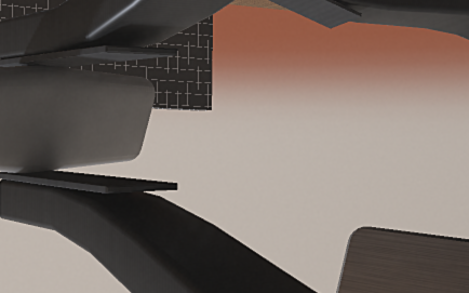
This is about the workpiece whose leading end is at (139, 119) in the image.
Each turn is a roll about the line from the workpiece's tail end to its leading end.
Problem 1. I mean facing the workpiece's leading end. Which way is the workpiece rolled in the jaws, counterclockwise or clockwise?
Counterclockwise

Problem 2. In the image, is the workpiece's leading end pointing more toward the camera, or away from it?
Away
